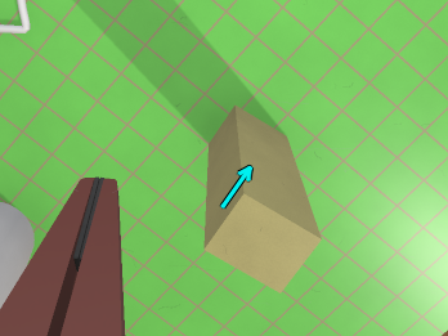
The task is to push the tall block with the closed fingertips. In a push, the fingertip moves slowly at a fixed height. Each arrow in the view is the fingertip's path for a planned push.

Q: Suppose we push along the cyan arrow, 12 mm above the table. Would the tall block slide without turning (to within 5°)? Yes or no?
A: No
